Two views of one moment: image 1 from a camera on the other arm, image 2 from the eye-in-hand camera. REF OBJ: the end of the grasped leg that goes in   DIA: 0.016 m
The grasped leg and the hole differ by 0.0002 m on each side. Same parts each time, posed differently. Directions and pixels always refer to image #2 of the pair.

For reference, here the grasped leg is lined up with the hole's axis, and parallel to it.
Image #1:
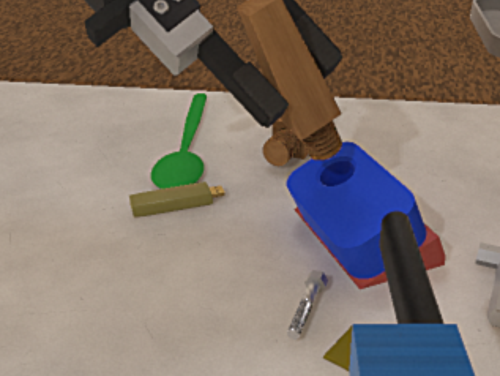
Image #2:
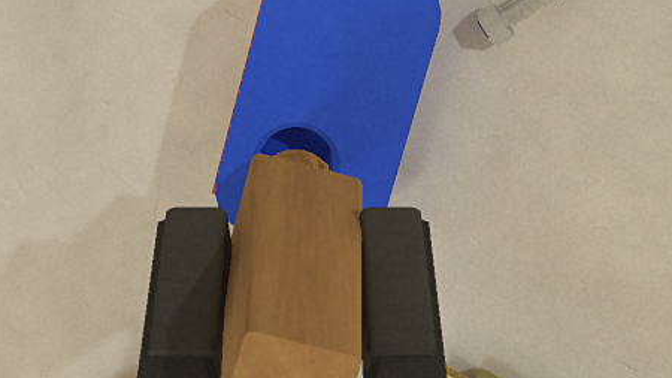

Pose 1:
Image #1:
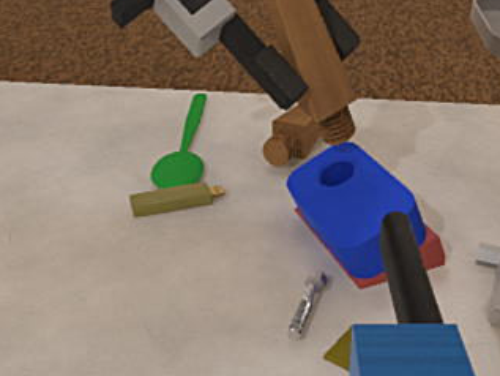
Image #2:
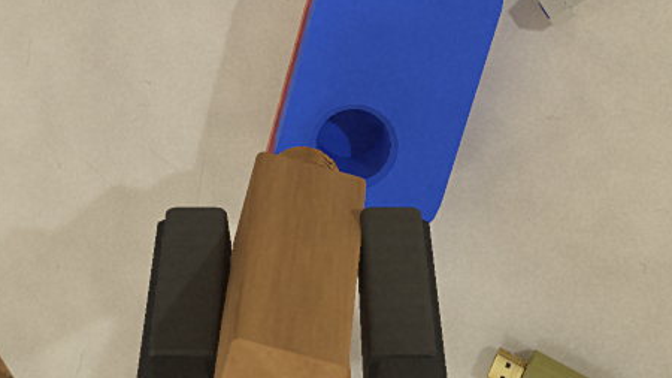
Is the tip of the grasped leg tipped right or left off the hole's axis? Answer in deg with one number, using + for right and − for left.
2
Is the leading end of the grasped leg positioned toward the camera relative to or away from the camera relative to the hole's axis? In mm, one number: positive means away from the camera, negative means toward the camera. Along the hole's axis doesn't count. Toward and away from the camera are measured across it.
2.3
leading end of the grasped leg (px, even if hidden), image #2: [302, 182]
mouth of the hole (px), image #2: [353, 147]
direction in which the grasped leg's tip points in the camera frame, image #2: [0.04, -0.16, 0.99]

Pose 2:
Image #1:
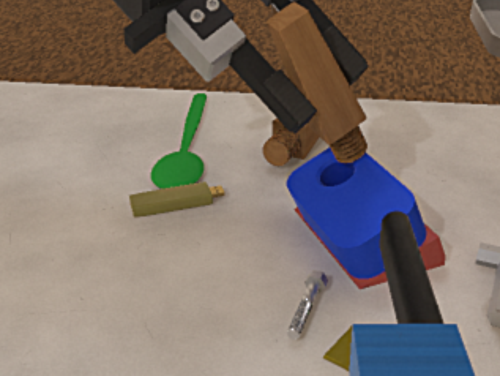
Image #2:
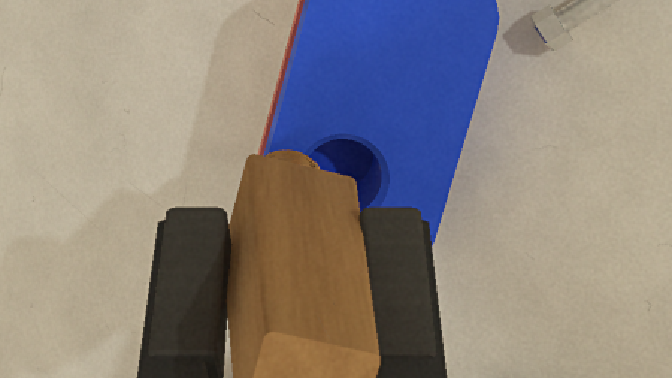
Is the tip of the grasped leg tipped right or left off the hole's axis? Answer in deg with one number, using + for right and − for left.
-2
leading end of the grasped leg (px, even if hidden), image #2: [285, 186]
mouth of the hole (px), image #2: [342, 179]
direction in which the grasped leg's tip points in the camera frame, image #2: [-0.06, -0.14, 0.99]

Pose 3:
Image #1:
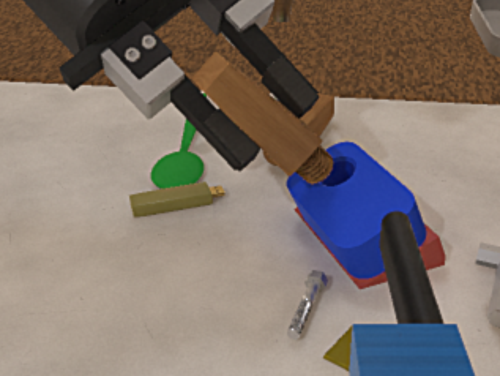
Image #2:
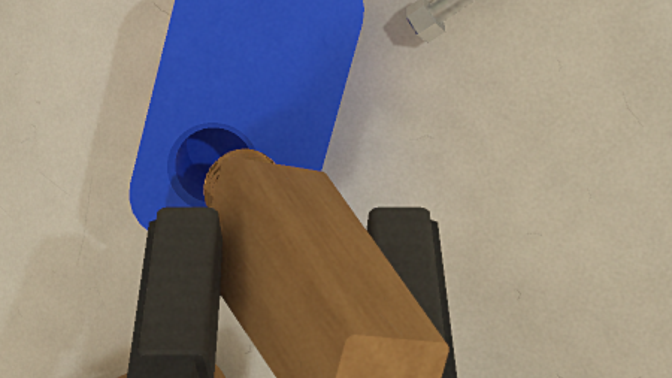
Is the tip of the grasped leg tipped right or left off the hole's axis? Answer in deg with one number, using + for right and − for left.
-17
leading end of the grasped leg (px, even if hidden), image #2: [241, 185]
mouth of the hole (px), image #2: [213, 167]
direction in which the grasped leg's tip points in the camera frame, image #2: [-0.31, -0.15, 0.94]

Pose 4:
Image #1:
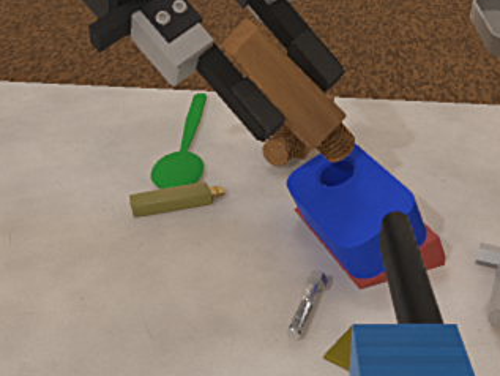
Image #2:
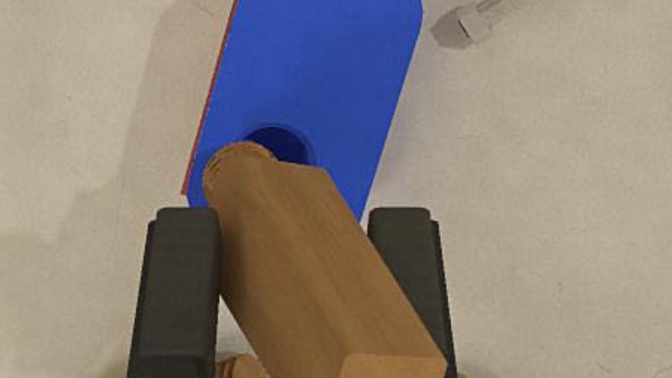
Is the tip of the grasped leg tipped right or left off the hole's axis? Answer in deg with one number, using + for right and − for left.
-14
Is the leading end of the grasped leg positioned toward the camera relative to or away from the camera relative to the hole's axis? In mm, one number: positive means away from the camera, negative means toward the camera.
-0.8
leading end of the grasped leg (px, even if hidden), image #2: [240, 177]
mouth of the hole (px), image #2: [271, 166]
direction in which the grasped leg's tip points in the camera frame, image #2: [-0.31, -0.20, 0.93]

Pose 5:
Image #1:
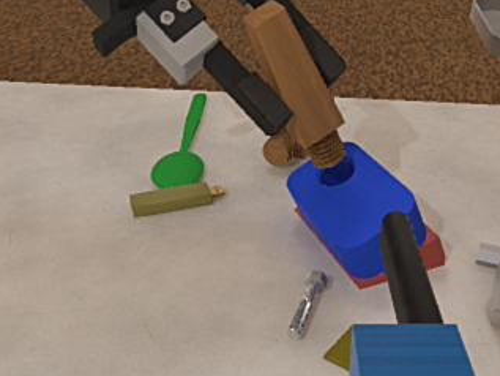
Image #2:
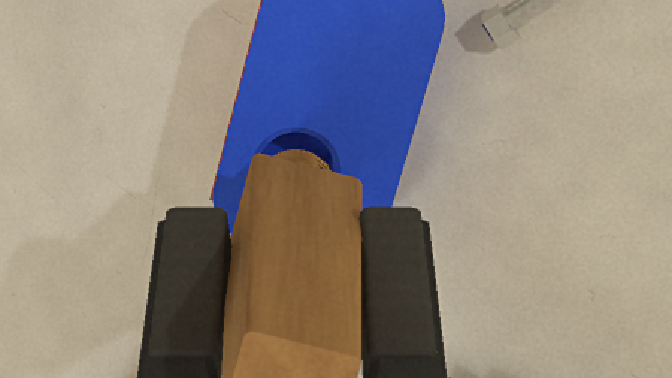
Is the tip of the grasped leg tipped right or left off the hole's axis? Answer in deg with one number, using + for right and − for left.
0
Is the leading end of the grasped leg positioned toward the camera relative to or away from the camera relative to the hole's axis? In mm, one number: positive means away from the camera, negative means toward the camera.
0.1
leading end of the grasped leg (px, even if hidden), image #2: [295, 185]
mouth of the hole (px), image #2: [295, 171]
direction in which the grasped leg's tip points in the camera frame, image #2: [0.00, -0.14, 0.99]
